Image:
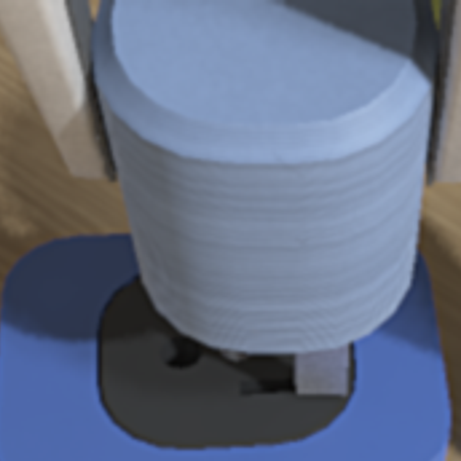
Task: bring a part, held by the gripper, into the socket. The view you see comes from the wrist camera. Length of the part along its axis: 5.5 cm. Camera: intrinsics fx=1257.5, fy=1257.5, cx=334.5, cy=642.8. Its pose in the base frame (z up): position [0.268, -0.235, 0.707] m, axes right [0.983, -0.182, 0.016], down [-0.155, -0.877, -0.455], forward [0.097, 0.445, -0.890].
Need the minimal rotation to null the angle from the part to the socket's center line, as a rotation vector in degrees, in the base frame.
[-9, 2, 0]
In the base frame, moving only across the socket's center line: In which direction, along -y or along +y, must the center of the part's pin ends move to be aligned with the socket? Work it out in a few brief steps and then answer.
Move right ≈ -7.4 mm, along [0.99, -0.11, 0.00]
Move to the far side ≈ 2.1 mm, along [0.11, 0.99, 0.00]
y: -7.4 × -0.11 + 2.1 × 0.99 = 2.9 mm
Answer: +y
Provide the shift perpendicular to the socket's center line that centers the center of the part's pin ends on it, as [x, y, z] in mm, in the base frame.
[-7.2, 2.9, 0.0]
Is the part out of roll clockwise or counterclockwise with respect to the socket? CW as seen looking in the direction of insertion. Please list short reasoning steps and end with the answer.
Across its lower end, its midline runs from (219, 345) to (346, 347)
Matched to the socket, that would run from (219, 350) to (346, 342)
So it's rolled about 5° clockwise
Answer: Clockwise
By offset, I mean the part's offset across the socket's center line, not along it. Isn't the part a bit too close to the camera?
Yes
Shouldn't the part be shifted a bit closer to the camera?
No
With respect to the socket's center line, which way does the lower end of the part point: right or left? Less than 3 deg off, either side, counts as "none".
none
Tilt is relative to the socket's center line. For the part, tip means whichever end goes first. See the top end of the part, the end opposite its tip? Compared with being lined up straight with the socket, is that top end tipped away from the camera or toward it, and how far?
Toward the camera, 9 degrees.
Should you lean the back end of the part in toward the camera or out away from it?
away
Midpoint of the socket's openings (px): (225, 350)
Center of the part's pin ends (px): (282, 346)
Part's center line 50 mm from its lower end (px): (266, 57)
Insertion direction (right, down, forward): [-0.02, 0.45, 0.89]
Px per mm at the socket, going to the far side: 6.0
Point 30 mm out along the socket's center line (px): (209, 170)
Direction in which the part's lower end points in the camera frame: [-0.01, 0.30, 0.95]
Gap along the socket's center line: 2.7 mm
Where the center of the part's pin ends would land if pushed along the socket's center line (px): (283, 359)
